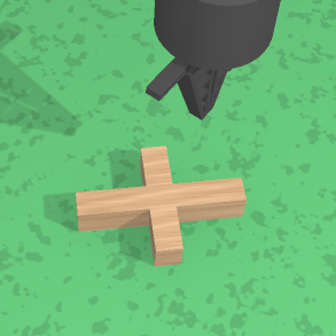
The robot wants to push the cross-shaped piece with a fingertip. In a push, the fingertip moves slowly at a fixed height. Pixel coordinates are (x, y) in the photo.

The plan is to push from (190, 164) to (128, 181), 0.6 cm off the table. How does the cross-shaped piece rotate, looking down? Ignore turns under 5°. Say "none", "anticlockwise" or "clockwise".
anticlockwise
